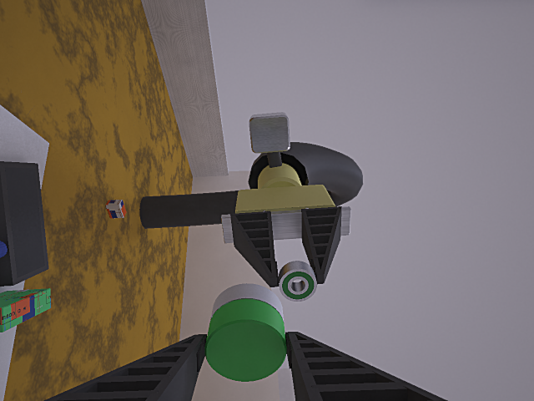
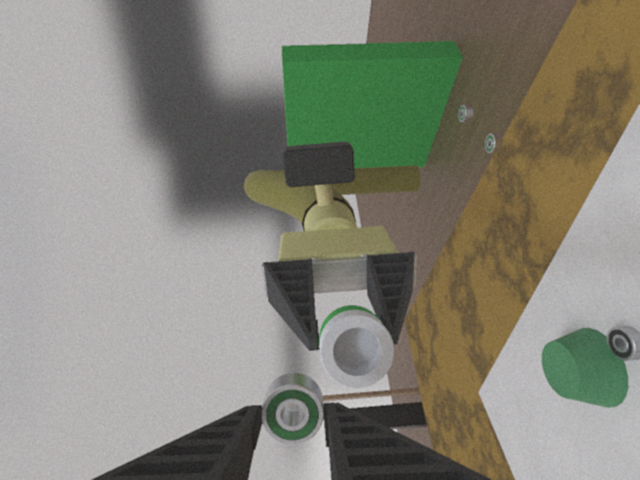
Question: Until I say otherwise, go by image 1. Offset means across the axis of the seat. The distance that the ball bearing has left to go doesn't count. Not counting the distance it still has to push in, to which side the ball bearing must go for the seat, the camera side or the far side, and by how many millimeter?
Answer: To the camera side, 8.7 mm.
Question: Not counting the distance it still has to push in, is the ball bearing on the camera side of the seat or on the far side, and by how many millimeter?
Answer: On the far side, 8.7 mm.
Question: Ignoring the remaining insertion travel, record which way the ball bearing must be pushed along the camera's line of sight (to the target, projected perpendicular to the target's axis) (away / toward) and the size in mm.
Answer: Toward, 8.7 mm
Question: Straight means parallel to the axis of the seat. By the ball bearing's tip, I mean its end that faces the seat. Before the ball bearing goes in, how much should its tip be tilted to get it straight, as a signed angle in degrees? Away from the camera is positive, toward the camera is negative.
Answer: +3°
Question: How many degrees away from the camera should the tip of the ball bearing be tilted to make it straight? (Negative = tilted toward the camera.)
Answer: 3°
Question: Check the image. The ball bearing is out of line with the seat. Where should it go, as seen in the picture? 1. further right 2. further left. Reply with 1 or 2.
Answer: 2
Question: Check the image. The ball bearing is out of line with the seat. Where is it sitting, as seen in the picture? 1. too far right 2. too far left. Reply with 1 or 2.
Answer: 1
